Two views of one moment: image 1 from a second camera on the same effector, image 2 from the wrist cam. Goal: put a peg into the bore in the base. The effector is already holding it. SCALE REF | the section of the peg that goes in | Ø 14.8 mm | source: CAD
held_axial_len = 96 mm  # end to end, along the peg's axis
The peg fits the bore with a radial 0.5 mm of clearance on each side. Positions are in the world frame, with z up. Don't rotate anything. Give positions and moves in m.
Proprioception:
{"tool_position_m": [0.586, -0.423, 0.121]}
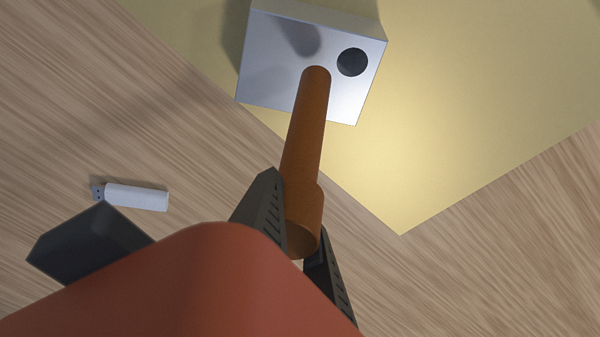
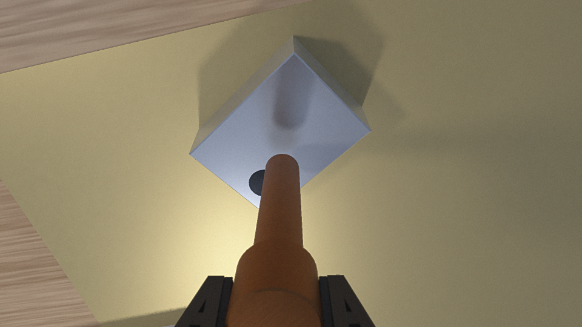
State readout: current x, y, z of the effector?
[0.586, -0.423, 0.121]

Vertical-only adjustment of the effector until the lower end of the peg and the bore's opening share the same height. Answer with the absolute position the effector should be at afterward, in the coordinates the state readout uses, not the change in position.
[0.586, -0.423, 0.106]
